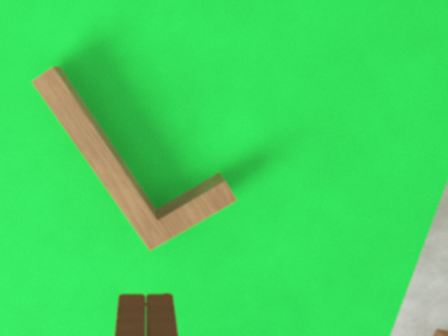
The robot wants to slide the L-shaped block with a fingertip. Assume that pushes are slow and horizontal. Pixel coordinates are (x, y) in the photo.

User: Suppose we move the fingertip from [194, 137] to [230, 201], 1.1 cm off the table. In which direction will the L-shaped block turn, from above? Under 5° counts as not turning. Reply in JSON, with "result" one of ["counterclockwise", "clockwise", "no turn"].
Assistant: {"result": "clockwise"}
